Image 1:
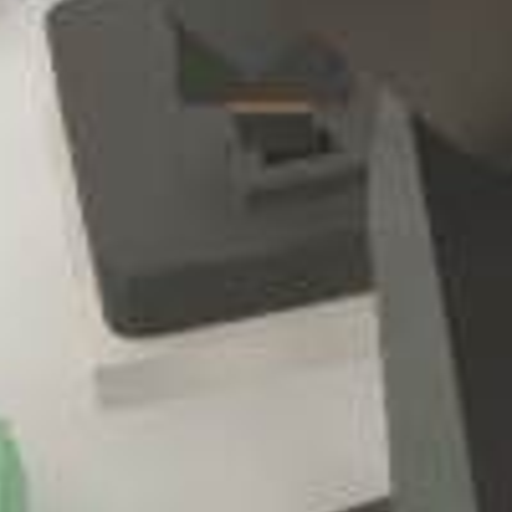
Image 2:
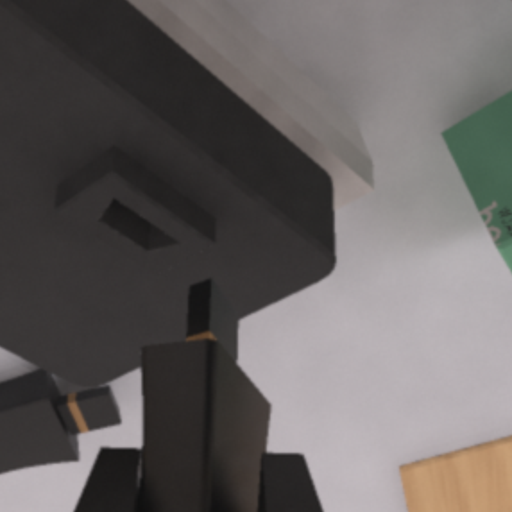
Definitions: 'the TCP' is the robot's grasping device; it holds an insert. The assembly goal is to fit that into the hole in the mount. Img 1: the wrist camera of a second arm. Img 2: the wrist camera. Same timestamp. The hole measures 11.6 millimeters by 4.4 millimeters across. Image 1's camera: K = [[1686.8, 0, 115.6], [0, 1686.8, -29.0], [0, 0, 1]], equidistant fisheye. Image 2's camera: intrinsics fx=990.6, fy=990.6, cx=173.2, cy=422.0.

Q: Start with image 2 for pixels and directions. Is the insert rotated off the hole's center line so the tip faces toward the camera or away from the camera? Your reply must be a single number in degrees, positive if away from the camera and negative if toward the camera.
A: -8.3

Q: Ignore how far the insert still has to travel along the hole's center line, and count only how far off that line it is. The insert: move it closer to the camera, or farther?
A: Farther

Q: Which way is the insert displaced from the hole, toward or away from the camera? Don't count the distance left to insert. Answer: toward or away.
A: toward

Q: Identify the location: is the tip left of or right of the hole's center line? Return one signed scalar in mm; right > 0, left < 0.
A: 10

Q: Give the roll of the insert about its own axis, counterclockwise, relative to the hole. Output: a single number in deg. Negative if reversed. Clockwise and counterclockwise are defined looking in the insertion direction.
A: -23.0

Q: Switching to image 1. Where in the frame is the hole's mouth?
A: (299, 146)

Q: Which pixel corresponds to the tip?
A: (281, 142)

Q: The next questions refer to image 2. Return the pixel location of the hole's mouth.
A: (135, 229)

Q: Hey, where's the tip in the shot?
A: (213, 297)

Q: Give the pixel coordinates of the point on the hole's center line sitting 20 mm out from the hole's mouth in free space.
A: (125, 364)

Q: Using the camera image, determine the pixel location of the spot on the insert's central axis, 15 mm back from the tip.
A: (208, 417)

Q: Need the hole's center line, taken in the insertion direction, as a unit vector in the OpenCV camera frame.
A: [0.04, -0.88, 0.46]

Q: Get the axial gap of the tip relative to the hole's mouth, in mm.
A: 12

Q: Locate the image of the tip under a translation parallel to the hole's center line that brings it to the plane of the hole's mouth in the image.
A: (215, 213)

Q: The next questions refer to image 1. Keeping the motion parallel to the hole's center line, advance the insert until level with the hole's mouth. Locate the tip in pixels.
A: (284, 207)
